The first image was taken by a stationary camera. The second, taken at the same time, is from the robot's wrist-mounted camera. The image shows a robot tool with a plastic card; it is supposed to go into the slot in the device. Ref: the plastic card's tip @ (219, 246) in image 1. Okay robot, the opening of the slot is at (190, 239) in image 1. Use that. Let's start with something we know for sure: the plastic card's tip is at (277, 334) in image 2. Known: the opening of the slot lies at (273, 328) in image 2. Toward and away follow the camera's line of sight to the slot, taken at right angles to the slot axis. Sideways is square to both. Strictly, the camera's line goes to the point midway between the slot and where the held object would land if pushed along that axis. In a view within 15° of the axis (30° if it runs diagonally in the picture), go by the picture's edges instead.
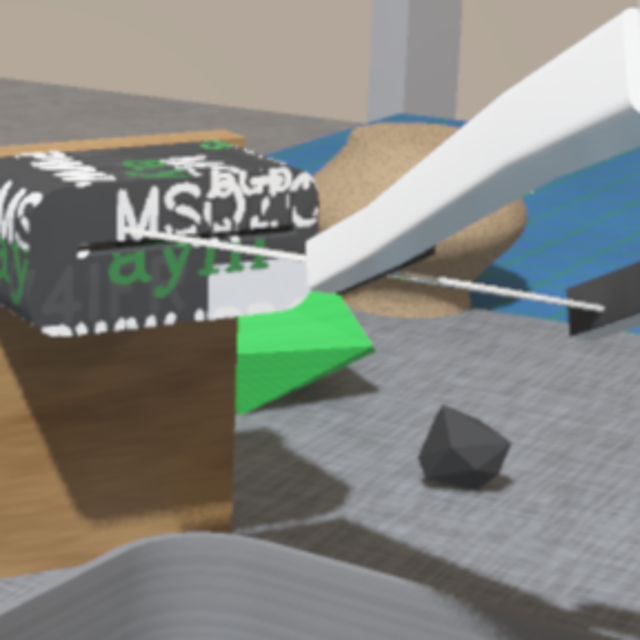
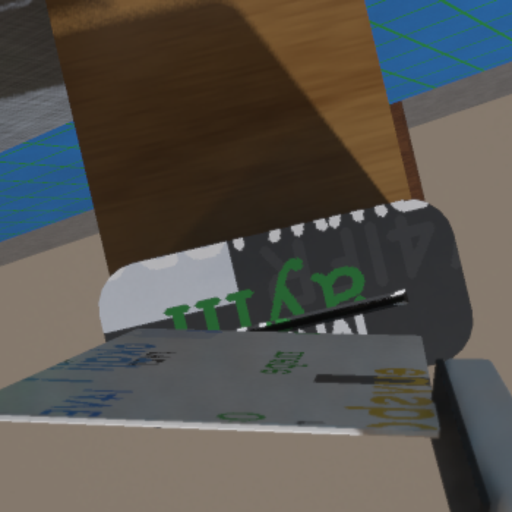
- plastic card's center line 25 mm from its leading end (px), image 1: (294, 258)
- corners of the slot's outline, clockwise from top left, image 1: (83, 246), (292, 226), (292, 233), (83, 253)
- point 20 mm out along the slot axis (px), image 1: (233, 259)
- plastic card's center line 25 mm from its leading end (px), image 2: (260, 351)
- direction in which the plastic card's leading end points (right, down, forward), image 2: [0.13, -0.13, 0.98]
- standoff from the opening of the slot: 13.7 mm
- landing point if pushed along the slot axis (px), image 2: (275, 335)
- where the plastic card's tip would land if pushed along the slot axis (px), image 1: (190, 232)

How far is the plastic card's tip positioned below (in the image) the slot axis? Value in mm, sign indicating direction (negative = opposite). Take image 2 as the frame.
1.6

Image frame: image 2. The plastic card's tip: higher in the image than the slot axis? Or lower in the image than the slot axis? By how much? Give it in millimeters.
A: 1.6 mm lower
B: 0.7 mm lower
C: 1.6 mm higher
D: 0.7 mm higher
A

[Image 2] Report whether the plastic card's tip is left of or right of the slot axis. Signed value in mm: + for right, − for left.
0.3

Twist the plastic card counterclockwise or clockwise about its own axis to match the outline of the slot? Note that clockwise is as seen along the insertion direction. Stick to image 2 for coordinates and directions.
counterclockwise

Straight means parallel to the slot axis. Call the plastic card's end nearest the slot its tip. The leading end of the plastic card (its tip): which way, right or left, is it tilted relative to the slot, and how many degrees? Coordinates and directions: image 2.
Right, 8°

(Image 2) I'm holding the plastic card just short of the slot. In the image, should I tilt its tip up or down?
Down

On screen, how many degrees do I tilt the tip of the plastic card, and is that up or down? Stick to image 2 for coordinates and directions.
8°, down

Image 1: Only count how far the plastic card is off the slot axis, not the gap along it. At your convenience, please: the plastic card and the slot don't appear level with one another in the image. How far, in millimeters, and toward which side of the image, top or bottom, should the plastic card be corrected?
Toward the bottom, 1.5 mm

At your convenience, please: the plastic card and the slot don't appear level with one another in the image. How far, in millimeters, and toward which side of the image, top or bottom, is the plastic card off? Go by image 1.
Toward the top, 1.5 mm

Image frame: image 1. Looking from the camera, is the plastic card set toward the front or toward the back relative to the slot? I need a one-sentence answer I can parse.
It is set toward the front.
